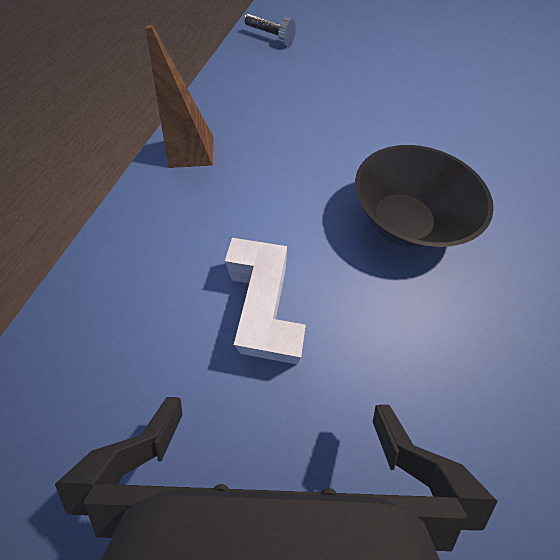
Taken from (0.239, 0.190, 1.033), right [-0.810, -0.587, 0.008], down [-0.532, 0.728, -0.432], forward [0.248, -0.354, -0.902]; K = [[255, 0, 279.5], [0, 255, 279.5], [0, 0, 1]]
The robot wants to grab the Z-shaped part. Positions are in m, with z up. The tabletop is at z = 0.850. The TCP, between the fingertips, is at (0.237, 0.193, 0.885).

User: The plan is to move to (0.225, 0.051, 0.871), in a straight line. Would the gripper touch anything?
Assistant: Yes.

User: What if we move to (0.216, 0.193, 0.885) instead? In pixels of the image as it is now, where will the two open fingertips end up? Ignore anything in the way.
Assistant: (212, 434) and (413, 441)

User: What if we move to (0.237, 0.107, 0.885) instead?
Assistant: (280, 284) and (436, 289)

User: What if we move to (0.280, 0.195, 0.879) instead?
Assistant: (130, 361) and (301, 367)

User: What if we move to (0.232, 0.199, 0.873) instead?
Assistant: (188, 422) and (369, 429)

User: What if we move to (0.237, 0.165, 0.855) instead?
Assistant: (227, 367) and (377, 372)
